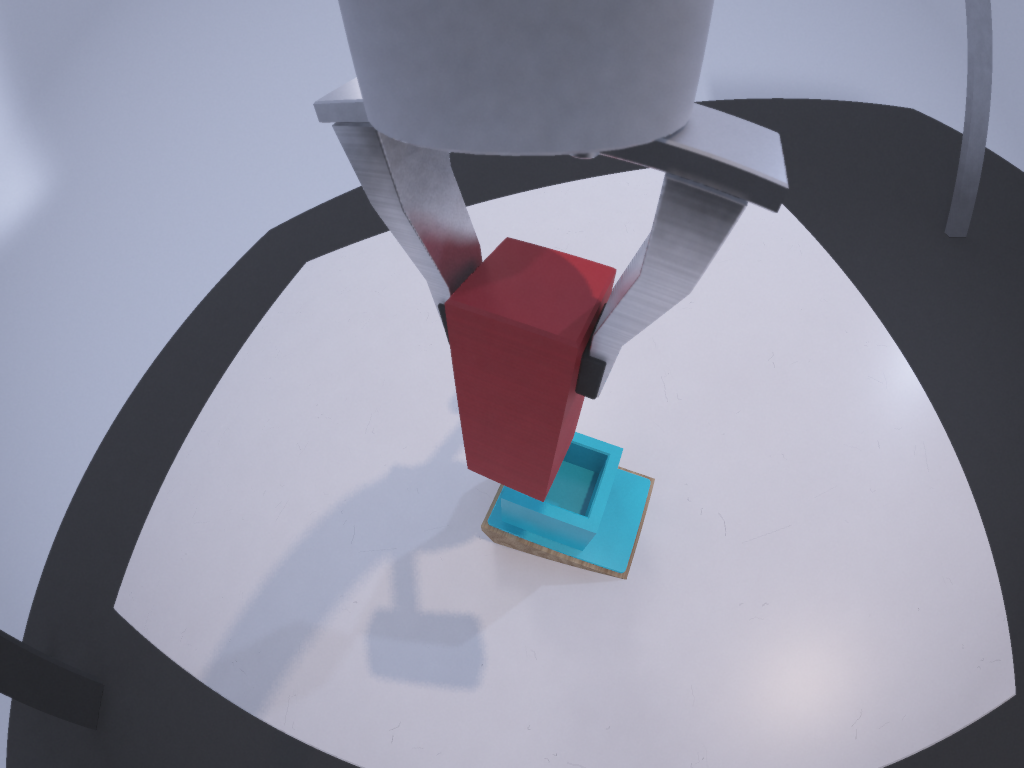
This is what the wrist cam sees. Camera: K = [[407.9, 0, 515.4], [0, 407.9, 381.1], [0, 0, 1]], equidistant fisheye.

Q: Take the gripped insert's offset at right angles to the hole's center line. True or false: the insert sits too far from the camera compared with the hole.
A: False
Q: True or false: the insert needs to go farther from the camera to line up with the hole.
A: True
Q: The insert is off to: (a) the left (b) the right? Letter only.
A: a
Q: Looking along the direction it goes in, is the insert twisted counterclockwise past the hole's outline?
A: No.
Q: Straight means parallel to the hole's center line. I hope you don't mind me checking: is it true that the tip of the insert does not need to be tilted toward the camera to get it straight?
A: Yes
